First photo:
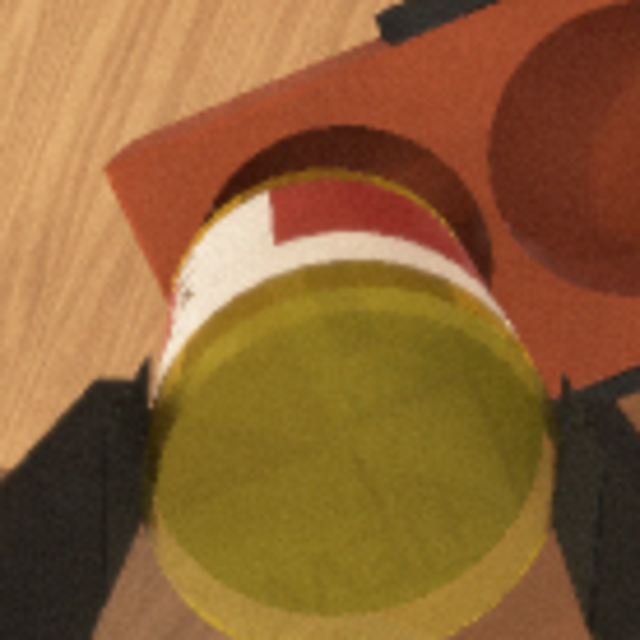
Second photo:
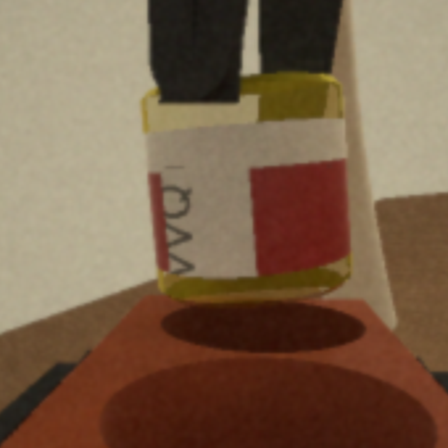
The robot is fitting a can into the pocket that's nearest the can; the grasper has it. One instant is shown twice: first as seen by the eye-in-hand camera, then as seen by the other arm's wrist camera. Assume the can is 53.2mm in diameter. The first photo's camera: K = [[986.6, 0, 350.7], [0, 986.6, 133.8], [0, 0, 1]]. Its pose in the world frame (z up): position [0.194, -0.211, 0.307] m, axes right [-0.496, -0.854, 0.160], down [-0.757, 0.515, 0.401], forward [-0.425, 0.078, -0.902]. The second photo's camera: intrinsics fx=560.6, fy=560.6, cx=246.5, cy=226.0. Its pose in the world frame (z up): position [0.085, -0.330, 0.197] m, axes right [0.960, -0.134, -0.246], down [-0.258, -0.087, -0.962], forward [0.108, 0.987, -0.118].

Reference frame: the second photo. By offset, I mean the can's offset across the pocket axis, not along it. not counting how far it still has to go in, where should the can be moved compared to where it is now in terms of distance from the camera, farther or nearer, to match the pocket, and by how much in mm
nearer, 5.1 mm

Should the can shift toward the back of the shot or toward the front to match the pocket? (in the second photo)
Toward the front

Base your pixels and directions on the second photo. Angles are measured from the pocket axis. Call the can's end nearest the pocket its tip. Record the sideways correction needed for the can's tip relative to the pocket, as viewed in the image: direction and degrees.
Left, 5°

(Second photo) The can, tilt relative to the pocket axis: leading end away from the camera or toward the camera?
Away

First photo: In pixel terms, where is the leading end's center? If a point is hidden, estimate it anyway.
(323, 311)

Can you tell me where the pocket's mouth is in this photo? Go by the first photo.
(344, 271)

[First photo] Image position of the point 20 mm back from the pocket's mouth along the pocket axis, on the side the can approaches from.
(346, 311)

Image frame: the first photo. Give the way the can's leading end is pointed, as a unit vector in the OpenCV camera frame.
[-0.11, -0.25, 0.96]

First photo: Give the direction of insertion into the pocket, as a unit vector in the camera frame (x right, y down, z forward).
[-0.02, -0.19, 0.98]

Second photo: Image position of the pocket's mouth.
(262, 321)

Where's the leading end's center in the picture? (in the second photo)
(255, 282)

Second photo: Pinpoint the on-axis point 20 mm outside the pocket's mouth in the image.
(264, 248)

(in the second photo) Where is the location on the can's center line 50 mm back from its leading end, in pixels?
(241, 99)

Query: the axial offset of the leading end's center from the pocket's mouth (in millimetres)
9.7 mm

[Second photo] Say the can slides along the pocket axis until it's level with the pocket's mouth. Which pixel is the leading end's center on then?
(254, 317)

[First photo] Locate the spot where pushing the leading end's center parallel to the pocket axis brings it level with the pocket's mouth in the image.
(324, 292)

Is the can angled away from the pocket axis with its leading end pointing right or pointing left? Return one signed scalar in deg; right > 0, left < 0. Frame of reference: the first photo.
-5

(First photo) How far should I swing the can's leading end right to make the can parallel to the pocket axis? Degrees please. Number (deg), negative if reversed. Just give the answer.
5
